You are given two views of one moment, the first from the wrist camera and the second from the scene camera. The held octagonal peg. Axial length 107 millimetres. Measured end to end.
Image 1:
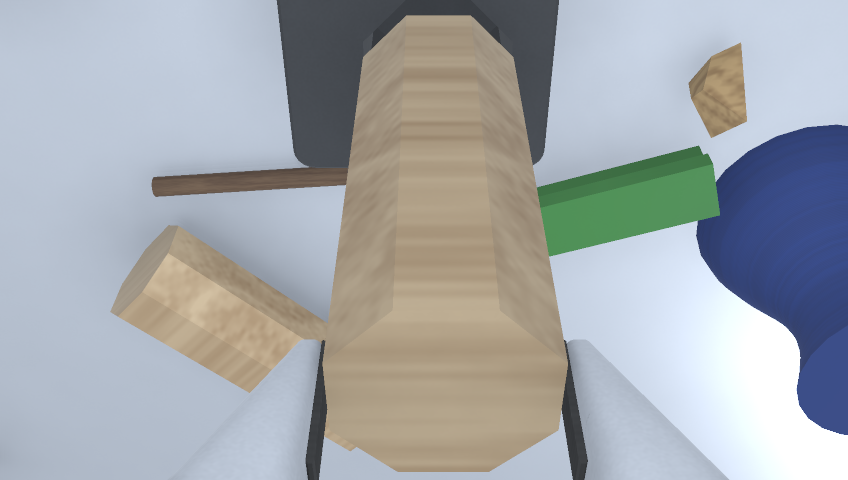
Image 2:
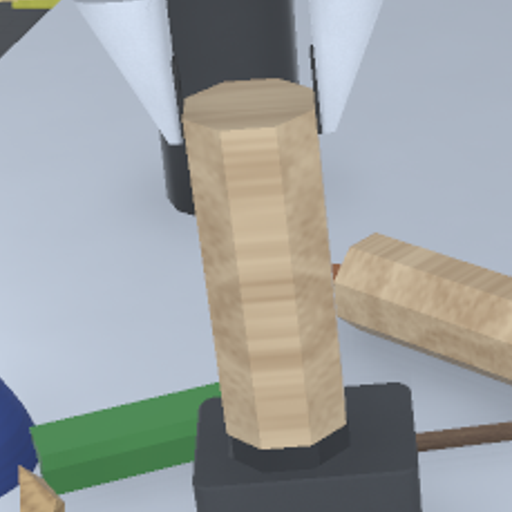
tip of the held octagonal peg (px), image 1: (438, 85)
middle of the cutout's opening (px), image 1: (437, 70)
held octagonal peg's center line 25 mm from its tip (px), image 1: (439, 134)
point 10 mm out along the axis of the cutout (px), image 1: (438, 88)
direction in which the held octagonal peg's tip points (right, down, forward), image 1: [0.00, -0.61, 0.79]
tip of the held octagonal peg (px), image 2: (286, 416)
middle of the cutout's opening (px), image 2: (289, 438)
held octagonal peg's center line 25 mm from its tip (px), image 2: (278, 348)
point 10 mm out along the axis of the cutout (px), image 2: (286, 412)
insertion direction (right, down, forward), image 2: [0.04, 0.84, 0.55]
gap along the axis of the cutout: 8.5 mm
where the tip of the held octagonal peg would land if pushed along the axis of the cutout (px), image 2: (289, 438)
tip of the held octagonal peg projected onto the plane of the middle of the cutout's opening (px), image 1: (437, 70)
